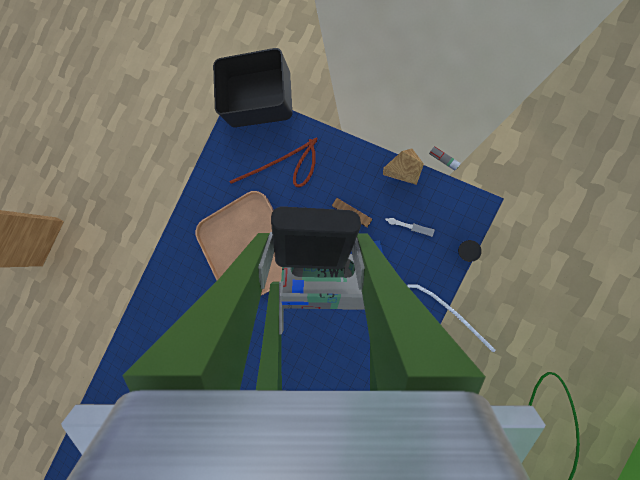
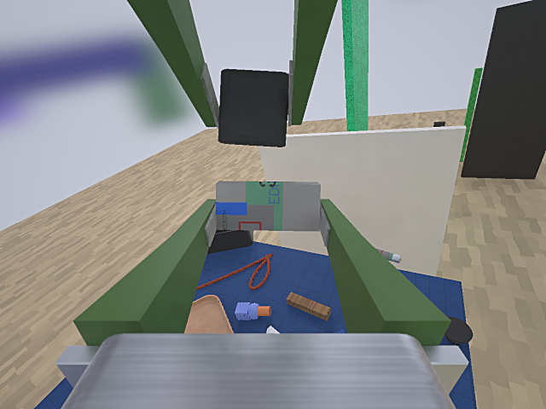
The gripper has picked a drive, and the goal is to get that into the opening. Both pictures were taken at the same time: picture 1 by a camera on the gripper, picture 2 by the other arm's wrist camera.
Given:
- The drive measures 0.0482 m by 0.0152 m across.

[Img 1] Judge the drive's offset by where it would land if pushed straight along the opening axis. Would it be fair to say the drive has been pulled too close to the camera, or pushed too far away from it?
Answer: pulled
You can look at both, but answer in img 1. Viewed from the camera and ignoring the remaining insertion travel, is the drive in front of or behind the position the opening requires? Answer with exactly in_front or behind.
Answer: in_front
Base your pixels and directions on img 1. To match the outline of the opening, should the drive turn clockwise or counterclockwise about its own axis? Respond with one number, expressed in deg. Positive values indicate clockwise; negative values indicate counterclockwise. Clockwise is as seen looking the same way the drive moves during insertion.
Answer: 0
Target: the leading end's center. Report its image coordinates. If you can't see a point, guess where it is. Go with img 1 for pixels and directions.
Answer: (311, 258)
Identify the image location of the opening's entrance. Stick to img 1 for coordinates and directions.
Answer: (322, 267)
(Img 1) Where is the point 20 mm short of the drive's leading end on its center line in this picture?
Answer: (313, 244)
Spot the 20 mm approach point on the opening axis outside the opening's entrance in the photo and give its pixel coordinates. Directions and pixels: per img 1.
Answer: (324, 255)
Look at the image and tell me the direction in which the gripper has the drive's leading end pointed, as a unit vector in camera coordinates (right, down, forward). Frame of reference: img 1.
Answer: [-0.09, 0.49, 0.87]
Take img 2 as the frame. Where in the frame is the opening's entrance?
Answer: (265, 181)
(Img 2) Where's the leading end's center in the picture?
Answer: (252, 144)
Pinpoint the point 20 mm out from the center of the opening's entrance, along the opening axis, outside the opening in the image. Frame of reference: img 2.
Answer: (265, 154)
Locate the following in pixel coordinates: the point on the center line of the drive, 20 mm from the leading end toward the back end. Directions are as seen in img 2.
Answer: (253, 115)
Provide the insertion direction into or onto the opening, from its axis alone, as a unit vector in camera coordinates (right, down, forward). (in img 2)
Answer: [-0.01, 1.00, 0.09]
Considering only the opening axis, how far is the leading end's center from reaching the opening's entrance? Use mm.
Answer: 26 mm
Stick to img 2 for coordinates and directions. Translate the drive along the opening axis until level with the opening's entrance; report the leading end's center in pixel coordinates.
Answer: (251, 181)
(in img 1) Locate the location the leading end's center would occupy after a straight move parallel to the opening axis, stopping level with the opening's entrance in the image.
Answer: (310, 273)
